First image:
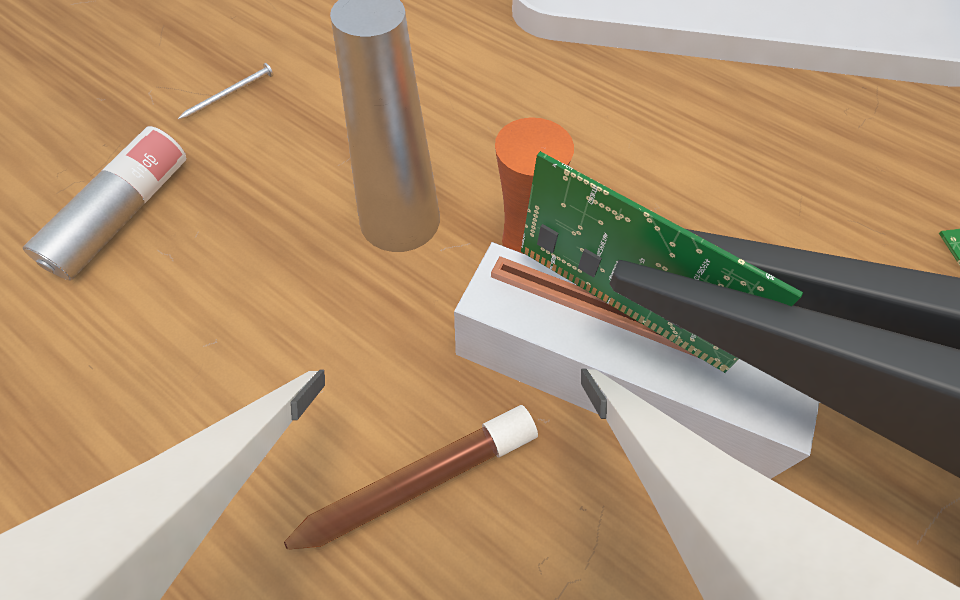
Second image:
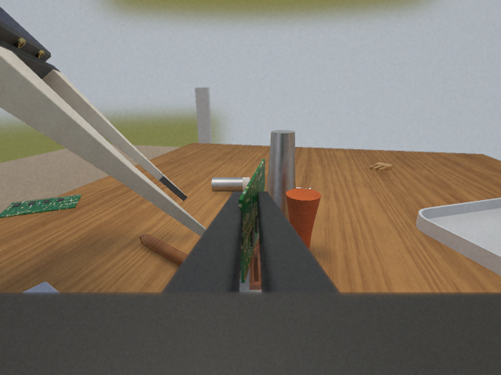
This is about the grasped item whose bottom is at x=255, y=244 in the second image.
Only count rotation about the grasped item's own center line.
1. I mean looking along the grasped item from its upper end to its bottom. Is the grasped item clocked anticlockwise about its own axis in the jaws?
No
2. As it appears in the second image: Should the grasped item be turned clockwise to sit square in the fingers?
No
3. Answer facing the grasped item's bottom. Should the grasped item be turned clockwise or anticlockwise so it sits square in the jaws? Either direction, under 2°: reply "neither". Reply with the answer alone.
Clockwise
